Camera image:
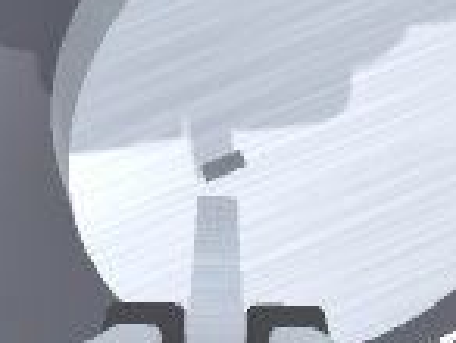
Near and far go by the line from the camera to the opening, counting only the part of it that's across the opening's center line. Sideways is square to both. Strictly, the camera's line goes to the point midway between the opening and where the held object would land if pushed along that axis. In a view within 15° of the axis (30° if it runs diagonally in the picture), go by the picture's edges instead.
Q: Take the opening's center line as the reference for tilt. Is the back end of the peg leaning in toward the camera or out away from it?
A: toward

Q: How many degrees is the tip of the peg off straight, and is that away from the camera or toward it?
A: 18°, away from the camera

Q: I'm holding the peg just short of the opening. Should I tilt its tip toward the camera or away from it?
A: Toward the camera.

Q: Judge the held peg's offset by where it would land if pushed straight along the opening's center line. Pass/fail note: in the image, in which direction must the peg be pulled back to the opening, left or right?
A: Right

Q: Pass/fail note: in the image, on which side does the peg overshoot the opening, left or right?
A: Left

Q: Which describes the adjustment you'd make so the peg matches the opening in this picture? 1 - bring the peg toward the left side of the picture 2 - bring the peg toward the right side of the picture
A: 2

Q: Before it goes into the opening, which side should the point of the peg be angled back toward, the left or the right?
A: It should be angled back toward the left.

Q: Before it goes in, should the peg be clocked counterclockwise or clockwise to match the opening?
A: counterclockwise

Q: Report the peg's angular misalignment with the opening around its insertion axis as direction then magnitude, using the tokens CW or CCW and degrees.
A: CW 19

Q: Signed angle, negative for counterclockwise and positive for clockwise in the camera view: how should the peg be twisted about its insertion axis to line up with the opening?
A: -19°
